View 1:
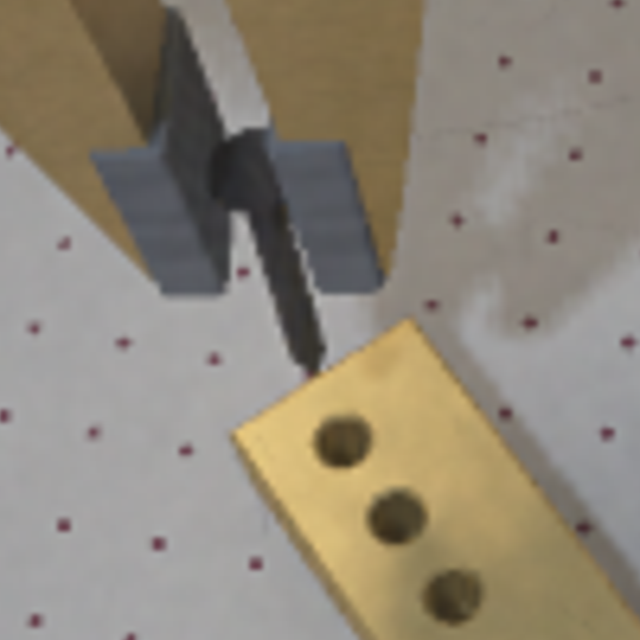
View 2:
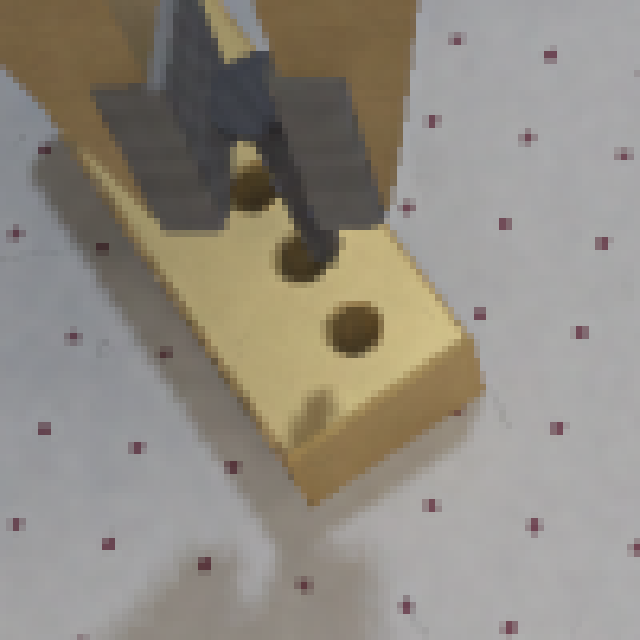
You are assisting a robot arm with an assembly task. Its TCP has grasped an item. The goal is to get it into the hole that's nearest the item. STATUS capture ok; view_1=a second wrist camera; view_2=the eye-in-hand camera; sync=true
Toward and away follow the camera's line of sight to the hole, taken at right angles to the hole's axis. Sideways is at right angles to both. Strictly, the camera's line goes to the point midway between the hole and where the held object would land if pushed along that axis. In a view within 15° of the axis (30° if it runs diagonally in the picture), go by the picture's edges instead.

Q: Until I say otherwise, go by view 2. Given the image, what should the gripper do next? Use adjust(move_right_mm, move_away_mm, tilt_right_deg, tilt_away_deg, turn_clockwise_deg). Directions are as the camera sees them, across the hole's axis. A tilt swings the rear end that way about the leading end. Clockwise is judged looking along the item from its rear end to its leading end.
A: adjust(-0.4, 0.3, 2, 2, 0)
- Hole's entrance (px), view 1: (343, 440)
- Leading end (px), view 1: (315, 374)
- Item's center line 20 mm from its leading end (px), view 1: (290, 291)
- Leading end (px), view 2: (333, 265)
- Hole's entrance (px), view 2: (353, 328)
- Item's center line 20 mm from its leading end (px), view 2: (301, 197)
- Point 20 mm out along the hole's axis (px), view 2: (328, 264)
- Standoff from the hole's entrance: 20 mm
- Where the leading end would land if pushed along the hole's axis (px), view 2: (357, 329)
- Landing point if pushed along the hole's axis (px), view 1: (339, 440)
